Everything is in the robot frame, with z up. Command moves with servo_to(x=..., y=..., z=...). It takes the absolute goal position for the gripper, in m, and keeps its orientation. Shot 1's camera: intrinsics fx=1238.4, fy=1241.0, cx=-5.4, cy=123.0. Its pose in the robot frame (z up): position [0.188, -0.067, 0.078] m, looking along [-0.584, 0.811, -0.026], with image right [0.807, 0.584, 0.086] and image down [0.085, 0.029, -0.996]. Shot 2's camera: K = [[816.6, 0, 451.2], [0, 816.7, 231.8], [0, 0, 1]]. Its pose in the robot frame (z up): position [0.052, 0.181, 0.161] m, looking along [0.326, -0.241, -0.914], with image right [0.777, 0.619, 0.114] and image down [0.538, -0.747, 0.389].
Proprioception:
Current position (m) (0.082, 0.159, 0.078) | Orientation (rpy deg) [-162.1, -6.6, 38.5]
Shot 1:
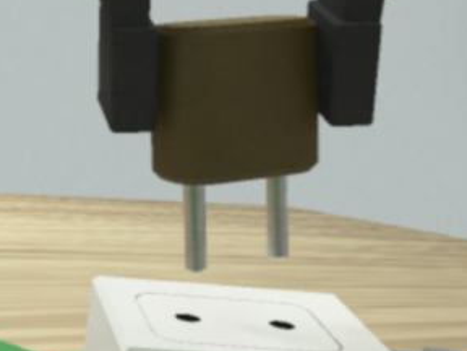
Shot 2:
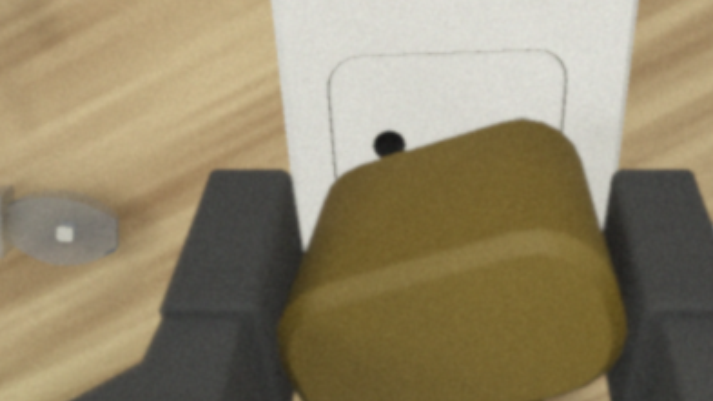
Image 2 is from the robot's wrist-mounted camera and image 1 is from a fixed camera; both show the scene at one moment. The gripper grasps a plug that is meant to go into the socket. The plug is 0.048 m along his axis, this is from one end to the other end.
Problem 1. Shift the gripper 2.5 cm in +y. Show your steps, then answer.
Now at (0.082, 0.159, 0.078)
Move by (0.000, 0.025, 0.000)
x: 0.082 + 0.000 = 0.082
y: 0.159 + 0.025 = 0.184
z: 0.078 + 0.000 = 0.078
Answer: servo_to(x=0.082, y=0.184, z=0.078)
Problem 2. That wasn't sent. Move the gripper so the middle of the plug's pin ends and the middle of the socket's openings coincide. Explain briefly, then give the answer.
Now at (0.082, 0.159, 0.078)
Move by (0.001, -0.002, -0.011)
x: 0.082 + 0.001 = 0.083
y: 0.159 - 0.002 = 0.157
z: 0.078 - 0.011 = 0.067
Answer: servo_to(x=0.083, y=0.157, z=0.067)
